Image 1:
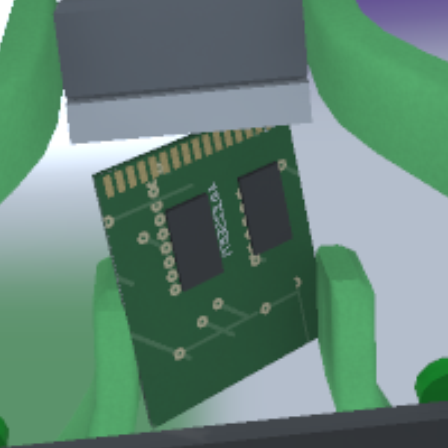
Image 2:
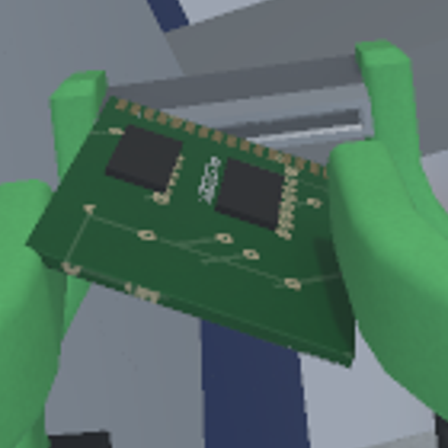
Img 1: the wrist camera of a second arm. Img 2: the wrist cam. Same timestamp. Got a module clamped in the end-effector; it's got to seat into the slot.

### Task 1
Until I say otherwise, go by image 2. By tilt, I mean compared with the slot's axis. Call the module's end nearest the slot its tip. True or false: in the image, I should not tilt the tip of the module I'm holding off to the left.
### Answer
False
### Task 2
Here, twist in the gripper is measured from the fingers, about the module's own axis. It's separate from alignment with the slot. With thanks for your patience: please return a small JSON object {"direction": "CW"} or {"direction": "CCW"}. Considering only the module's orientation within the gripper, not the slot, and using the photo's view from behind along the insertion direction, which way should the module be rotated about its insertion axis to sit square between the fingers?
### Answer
{"direction": "CCW"}
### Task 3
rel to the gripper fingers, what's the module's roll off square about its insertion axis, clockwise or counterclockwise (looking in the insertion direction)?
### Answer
clockwise
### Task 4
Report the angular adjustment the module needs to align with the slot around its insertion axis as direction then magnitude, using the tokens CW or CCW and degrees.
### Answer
CCW 25
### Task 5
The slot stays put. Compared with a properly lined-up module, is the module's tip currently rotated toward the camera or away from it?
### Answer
The tip is rotated 3° toward the camera.
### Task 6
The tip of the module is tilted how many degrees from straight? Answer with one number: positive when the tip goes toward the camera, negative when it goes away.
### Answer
+3°
